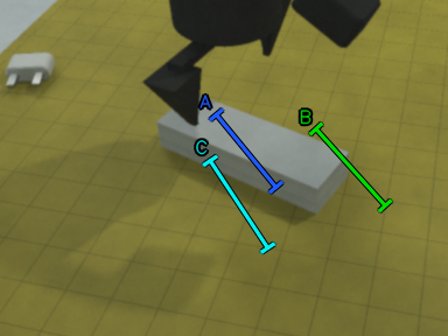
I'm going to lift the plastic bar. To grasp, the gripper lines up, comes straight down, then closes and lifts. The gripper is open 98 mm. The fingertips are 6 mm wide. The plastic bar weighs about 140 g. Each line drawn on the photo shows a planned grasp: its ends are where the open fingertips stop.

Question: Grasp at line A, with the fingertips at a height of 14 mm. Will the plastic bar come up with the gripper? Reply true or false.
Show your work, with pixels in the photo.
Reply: Open fingertips: [216, 114] and [276, 187]
Way in: a finger hits the plastic bar at [217, 103].
Answer: false
